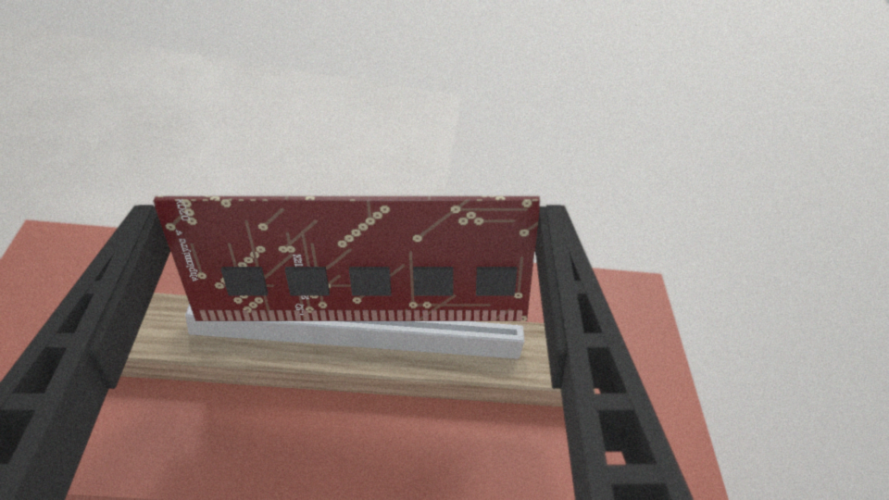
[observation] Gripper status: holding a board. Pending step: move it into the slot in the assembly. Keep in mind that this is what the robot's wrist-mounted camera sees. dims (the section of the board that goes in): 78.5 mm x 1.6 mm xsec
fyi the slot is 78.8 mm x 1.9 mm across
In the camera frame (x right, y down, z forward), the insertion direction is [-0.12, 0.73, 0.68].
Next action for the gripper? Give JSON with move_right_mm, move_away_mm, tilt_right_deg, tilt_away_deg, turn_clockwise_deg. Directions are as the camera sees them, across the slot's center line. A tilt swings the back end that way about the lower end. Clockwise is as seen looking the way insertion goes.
{"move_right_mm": -0.7, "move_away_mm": 3.7, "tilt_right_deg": 7, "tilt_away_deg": 0, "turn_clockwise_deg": 0}
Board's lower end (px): (361, 319)
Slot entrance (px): (358, 320)
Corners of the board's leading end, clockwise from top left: (204, 316), (519, 316), (519, 321), (202, 321)
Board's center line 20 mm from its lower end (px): (354, 258)
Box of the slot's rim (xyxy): [200, 305, 511, 334]
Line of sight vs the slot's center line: 41°
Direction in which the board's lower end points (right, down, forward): [0.00, 0.73, 0.68]
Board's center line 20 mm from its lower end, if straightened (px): (365, 259)
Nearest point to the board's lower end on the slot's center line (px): (359, 307)
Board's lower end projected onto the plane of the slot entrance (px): (360, 332)
